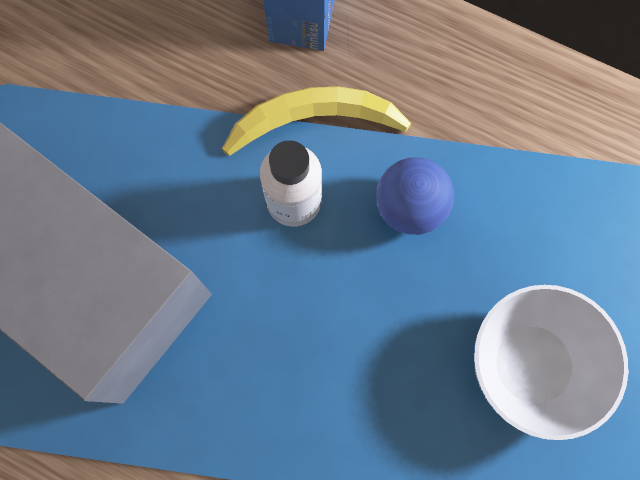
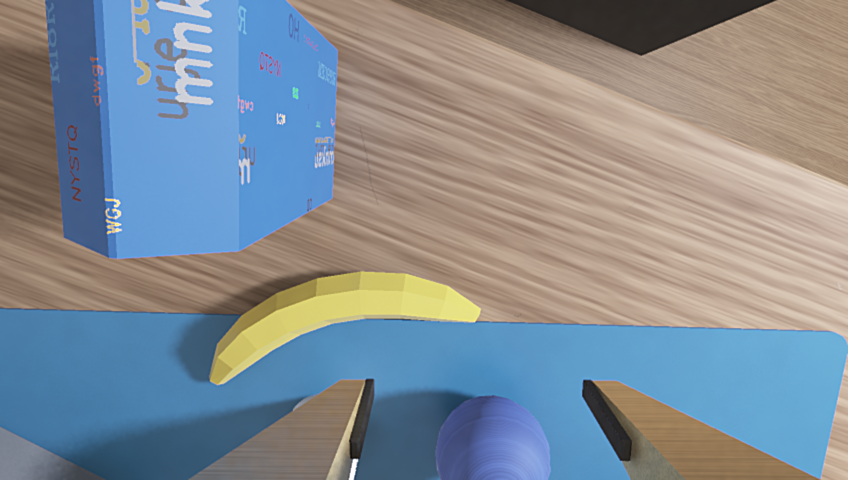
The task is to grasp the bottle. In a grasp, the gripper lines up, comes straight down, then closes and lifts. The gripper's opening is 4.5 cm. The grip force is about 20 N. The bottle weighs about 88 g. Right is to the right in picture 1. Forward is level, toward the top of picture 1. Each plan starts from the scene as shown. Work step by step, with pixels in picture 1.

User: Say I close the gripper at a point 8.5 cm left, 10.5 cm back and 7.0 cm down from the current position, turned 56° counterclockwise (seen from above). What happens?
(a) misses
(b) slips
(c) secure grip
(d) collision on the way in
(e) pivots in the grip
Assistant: Open fingertips: [268, 183] and [311, 137]
Their height above the table: 8.9 cm
Way in: clear.
The fingers overlap it by 0.3 cm from their tips.
Width at the pads: 2.7 cm
Once gripped, the pads press on it head-on.
Weight: about 88 g
Center of mass: [291, 184], 0.1 cm horizontally from the middle of where it's gripped
The pads can hold that.
Answer: c

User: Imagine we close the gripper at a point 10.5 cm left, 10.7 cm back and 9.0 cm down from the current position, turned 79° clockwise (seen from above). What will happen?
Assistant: Open fingertips: [260, 144] and [264, 202]
Their height above the table: 6.9 cm
Way in: clear.
The fingers overlap it by 0.2 cm from their tips.
They meet a corner or a slope.
That's too steep for friction to hold.
Answer: It slips out as the fingers close.

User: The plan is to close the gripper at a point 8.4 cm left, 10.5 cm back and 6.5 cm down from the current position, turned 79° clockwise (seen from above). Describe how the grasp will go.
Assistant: Open fingertips: [288, 126] and [292, 188]
Their height above the table: 9.4 cm
Way in: clear.
Between the pads: nothing. They close 0.2 cm short of it.
Answer: The fingers miss it, and close on air.

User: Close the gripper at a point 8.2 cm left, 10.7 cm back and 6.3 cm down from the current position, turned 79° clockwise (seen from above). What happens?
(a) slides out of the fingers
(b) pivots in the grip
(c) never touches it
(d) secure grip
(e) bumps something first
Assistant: Open fingertips: [291, 128] and [295, 190]
Their height above the table: 9.6 cm
Way in: clear.
Between the pads: nothing. They close 0.4 cm short of it.
Answer: c

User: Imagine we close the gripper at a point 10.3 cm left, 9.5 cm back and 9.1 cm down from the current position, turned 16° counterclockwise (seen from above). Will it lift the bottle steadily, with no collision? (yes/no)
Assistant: Open fingertips: [235, 161] and [296, 152]
Their height above the table: 6.8 cm
Way in: a finger hits the bottle at [296, 141].
Answer: no
